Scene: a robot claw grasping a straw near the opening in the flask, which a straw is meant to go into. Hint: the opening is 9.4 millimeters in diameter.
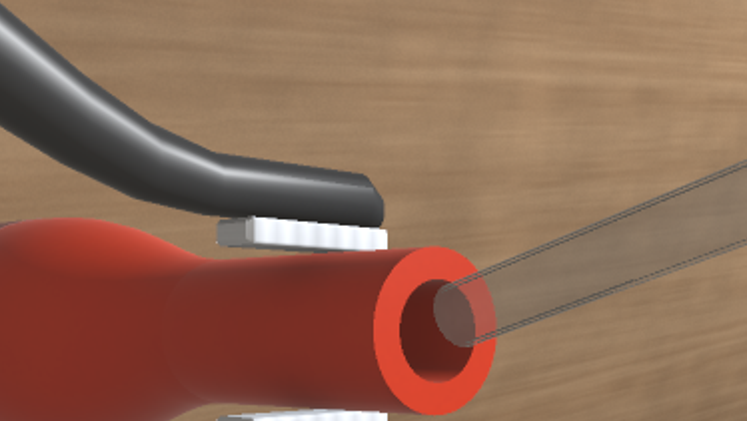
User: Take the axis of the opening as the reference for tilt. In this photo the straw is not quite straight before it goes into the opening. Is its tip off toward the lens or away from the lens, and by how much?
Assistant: Away from the lens, 1.5°
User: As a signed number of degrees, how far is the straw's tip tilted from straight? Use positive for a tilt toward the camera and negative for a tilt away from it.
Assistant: -1.5°
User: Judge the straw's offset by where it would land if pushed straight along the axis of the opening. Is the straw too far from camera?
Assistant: No
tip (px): (459, 315)
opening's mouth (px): (438, 330)
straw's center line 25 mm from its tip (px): (698, 221)
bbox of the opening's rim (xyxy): [399, 279, 475, 382]
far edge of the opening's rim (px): (475, 330)
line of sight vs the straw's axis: 46.2°
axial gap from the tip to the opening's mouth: 7 mm
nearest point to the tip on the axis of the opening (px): (492, 330)
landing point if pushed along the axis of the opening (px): (404, 316)
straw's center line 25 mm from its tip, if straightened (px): (714, 312)
